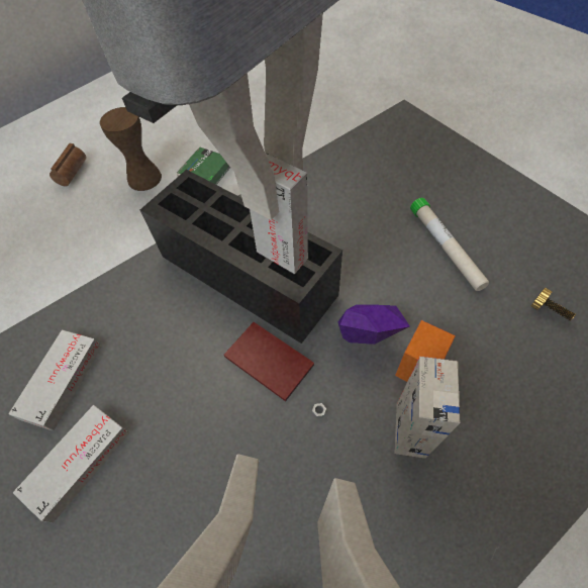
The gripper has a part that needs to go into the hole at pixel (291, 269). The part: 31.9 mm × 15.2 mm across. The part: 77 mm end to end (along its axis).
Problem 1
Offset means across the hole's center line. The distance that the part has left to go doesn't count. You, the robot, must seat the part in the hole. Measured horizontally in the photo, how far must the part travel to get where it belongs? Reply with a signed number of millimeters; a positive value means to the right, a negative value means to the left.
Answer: +6 mm

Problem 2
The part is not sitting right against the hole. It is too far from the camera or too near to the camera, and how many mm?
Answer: Too near to the camera, by 12 mm.

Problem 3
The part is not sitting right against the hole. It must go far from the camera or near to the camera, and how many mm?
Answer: Far from the camera, by 12 mm.

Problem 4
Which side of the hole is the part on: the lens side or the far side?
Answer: the lens side
